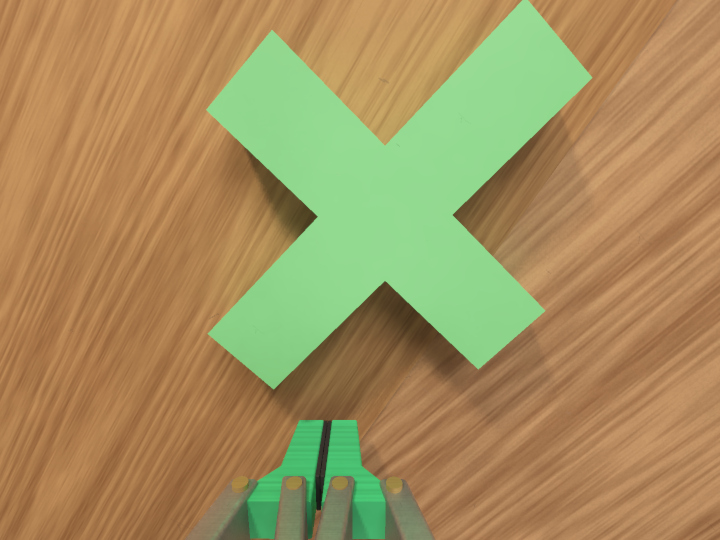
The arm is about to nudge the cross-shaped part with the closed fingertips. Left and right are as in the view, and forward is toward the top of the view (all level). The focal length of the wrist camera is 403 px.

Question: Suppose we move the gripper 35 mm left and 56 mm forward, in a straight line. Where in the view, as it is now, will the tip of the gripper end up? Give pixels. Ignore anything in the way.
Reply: (221, 286)

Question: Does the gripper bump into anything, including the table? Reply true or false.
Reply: true

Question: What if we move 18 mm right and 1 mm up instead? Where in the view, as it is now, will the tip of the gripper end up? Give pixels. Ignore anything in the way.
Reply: (377, 437)

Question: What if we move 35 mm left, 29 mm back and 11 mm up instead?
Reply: (230, 525)
